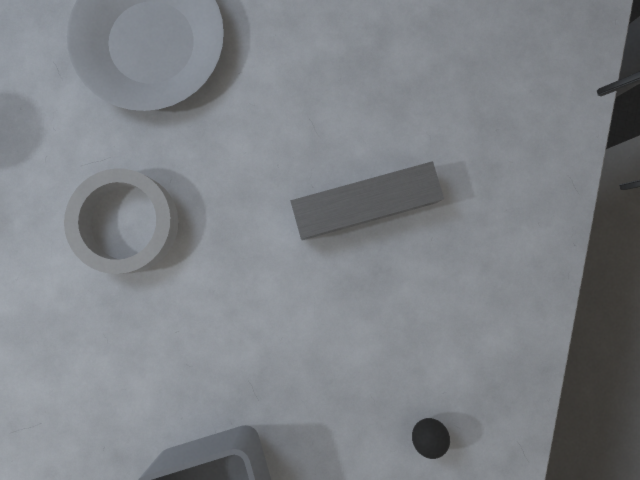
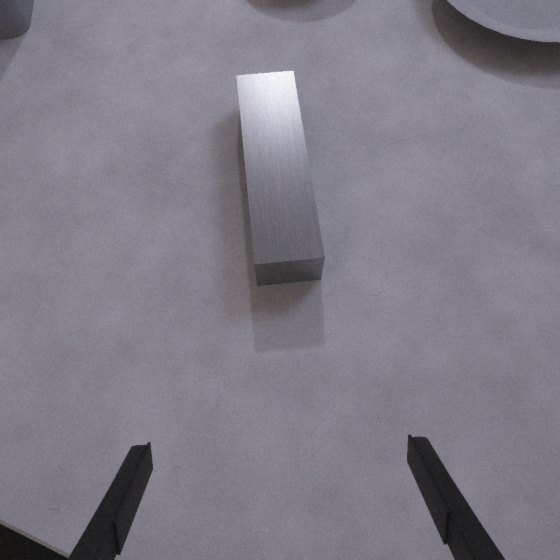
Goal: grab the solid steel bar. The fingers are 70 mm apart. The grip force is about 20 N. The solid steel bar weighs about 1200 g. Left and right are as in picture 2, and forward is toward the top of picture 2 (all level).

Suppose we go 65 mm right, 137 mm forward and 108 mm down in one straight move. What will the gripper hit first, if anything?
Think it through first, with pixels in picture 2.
Path of the gripper's tip: (280, 451) to (388, 230)
Height above the table: 118 mm to 11 mm
After 153 mm, a finger hits the solid steel bar at (311, 258).
Answer: The solid steel bar
